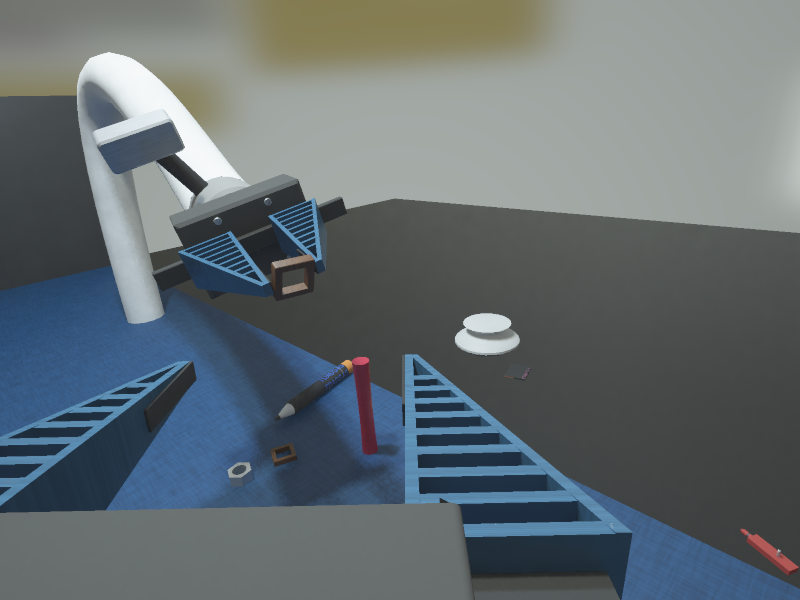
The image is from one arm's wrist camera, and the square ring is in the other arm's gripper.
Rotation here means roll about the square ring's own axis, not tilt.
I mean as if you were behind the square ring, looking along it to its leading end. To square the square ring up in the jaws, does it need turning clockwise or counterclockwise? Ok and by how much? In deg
Clockwise, 14°
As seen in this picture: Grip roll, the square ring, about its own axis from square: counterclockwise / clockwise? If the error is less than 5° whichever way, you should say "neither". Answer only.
Clockwise
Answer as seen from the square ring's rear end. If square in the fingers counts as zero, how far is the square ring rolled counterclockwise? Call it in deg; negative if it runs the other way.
14
